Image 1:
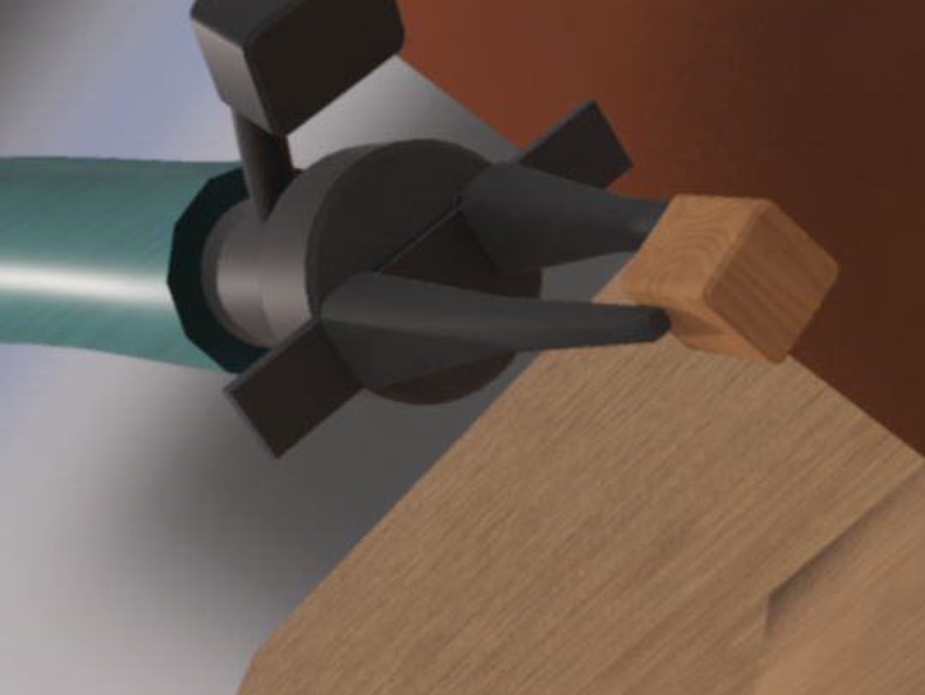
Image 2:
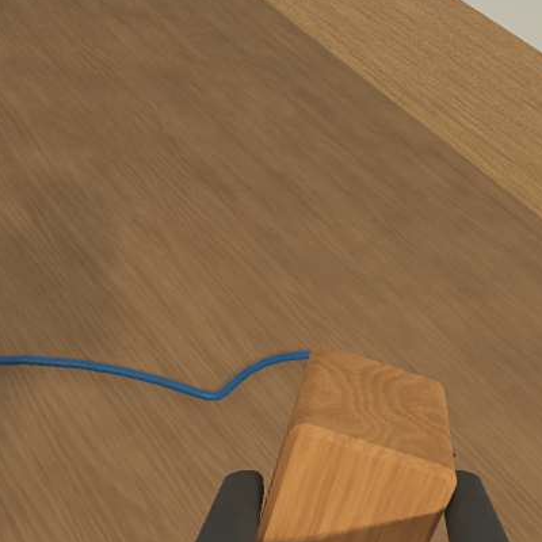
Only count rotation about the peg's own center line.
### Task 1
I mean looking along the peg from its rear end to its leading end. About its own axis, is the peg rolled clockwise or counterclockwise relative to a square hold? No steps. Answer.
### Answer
clockwise

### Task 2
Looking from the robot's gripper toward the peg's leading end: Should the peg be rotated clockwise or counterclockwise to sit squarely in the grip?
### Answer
counterclockwise
